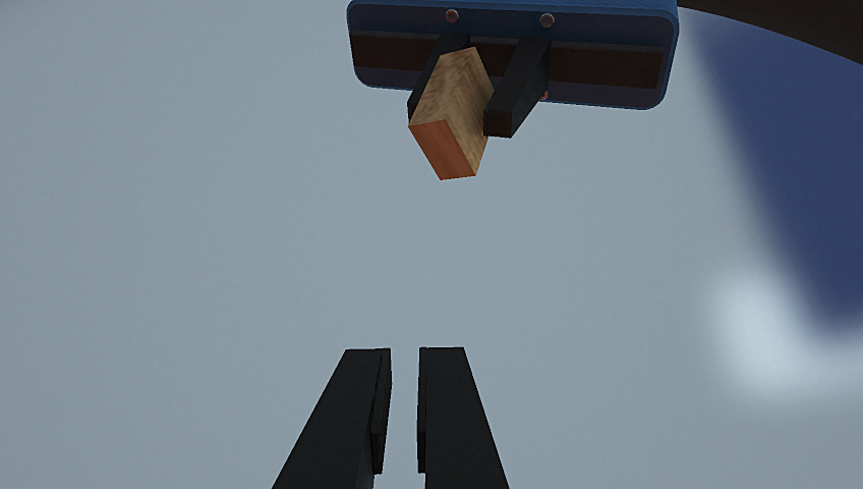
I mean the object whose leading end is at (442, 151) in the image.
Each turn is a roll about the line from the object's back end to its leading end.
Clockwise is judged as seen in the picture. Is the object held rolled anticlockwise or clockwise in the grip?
Anticlockwise
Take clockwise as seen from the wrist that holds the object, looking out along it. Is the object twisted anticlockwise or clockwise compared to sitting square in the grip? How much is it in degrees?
19 degrees clockwise
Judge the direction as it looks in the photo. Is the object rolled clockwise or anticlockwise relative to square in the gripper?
Anticlockwise
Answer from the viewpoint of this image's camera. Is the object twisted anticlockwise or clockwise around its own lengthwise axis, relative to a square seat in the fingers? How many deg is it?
19 degrees anticlockwise
